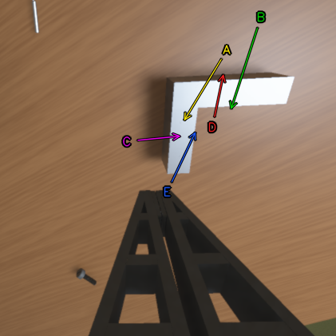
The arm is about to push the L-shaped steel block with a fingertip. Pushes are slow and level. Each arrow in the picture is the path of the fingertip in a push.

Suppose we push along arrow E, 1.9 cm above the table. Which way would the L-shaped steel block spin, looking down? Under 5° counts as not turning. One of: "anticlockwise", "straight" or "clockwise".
straight
